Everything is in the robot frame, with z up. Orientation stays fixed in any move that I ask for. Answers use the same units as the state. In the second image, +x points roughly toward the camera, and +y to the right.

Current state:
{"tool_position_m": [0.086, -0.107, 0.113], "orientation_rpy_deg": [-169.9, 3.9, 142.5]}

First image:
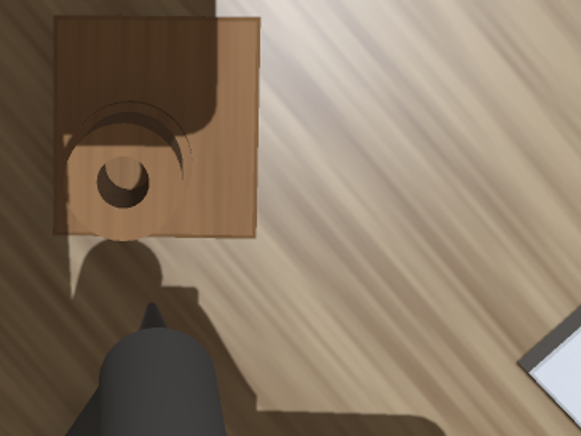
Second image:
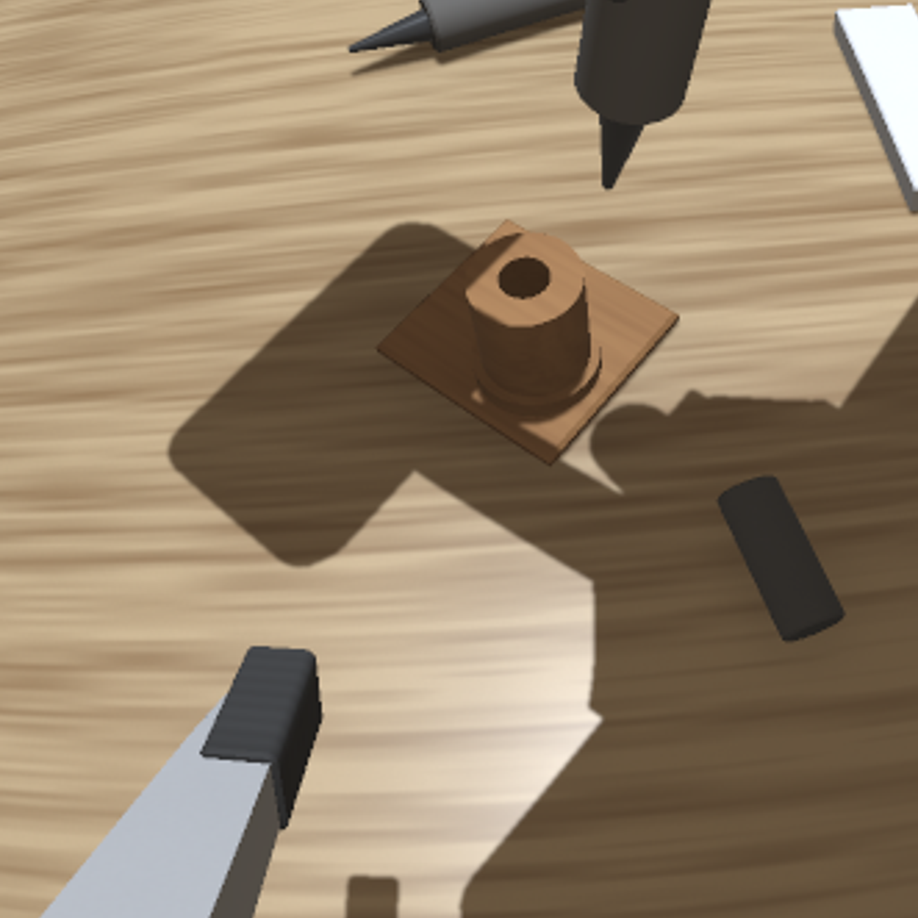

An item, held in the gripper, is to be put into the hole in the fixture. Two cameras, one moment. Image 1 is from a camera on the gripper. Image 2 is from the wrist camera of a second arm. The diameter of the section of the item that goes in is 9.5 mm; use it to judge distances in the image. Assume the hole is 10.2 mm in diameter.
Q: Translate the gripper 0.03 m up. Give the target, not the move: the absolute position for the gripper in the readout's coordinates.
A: [0.086, -0.107, 0.143]

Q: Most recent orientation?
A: [-169.9, 3.9, 142.5]

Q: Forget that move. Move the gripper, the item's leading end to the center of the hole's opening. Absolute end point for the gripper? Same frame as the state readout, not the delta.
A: [0.082, -0.124, 0.084]
